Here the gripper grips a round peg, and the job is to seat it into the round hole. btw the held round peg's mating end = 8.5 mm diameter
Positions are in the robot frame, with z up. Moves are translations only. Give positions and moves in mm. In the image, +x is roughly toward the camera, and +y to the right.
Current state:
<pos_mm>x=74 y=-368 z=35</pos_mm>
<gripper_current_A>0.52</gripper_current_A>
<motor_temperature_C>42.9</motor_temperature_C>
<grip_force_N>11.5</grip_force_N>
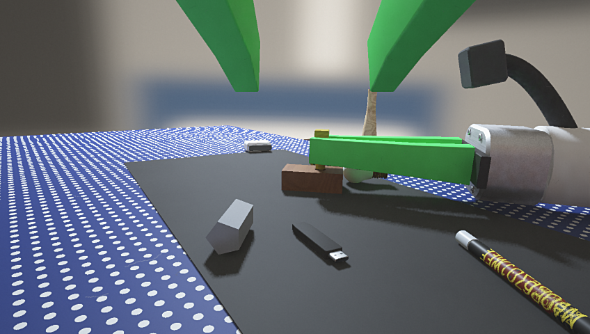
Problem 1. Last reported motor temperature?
42.9 C
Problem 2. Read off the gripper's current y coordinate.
-368
